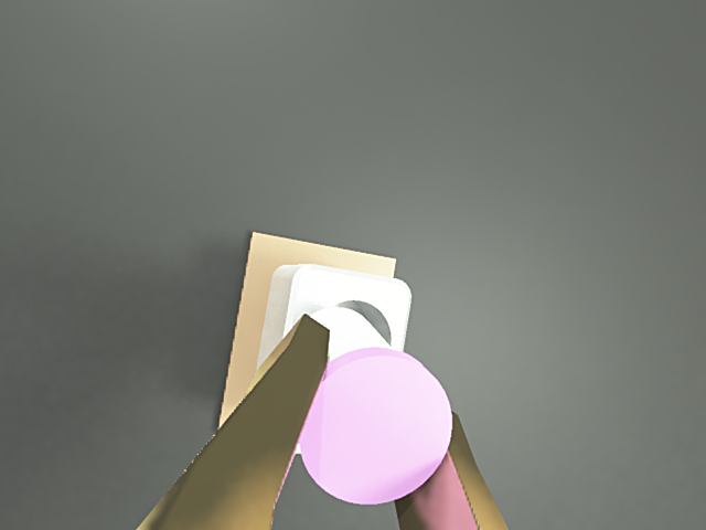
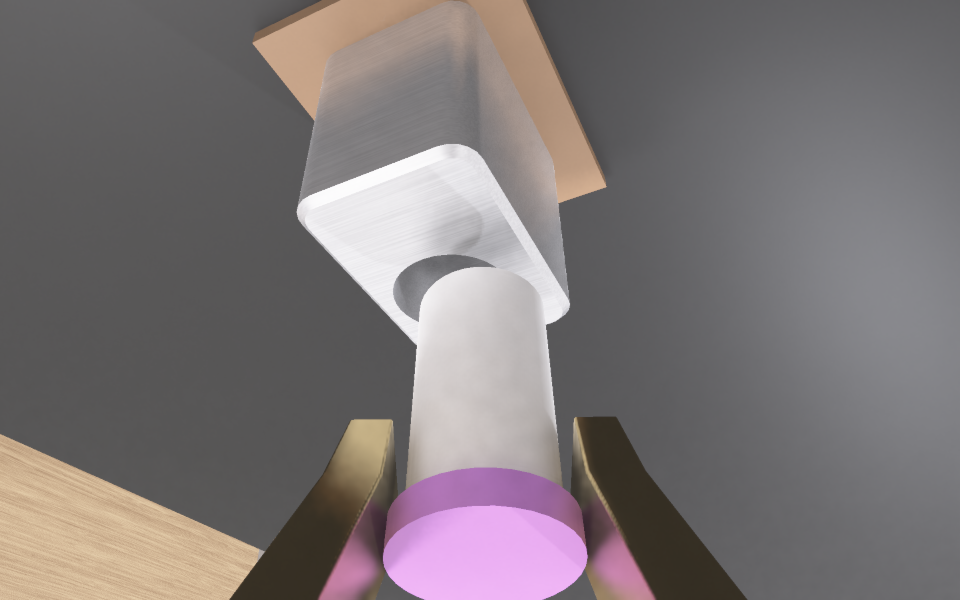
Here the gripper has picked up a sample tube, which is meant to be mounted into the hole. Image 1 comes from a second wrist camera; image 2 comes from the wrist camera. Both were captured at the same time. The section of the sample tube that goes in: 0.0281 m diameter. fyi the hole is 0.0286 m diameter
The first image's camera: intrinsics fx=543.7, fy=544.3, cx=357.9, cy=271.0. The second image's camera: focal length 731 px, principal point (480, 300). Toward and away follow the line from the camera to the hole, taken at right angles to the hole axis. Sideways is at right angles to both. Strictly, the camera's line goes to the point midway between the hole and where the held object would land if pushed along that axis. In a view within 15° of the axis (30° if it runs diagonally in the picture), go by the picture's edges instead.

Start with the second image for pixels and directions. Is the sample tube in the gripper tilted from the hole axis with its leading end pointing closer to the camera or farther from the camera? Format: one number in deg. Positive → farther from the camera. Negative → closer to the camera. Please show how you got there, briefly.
Leading end at (481, 311)
50 mm back along its center line: (484, 505)
If it were straight, that would be at (486, 527)
The difference has a component of 18.1 px closer to the camera
At about 2.15 px/mm, that's 18.1 / 2.15 = 8.4 mm
Its back end leans asin(8.4 / 50) = 10° that way, so its leading end points farther from the camera
Answer: 10
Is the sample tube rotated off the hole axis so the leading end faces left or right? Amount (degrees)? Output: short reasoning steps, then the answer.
Leading end at (481, 311)
50 mm back along its center line: (484, 505)
If it were straight, that would be at (486, 527)
The difference has a component of 2.9 px left
At about 5.55 px/mm, that's 2.9 / 5.55 = 0.5 mm
Its back end leans asin(0.5 / 50) = 1° that way, so its leading end points right
Answer: right, 1 degree
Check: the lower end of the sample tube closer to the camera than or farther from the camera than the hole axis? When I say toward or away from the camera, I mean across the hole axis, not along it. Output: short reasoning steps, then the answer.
The second image: leading end at (481, 311), hole at (452, 294)
The first image: leading end at (334, 349), hole at (353, 340)
Let g be the gap along the axis, d the offset away from the second image's camera, and s the offset to the right in the second image
s ≈ 7.0 mm
In the second image it looks 3.9 mm out along the axis: 0.78 g + 0.63 d - 0.02 s = 3.9
In the first image it looks 5.1 mm across the axis (down is positive): -0.99 d - 0.17 s = 5.1
Solving: g = 10.3 mm, d = -6.4 mm
Answer: closer
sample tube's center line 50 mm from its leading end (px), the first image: (367, 411)
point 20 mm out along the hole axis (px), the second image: (451, 363)
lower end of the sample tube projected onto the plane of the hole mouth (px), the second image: (481, 276)
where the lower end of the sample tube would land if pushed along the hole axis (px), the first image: (326, 345)
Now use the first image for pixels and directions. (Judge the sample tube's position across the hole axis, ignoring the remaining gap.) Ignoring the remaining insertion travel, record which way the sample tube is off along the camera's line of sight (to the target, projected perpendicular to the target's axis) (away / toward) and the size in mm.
Toward, 7.7 mm
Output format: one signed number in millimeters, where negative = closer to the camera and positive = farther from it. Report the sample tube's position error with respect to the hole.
-7.7
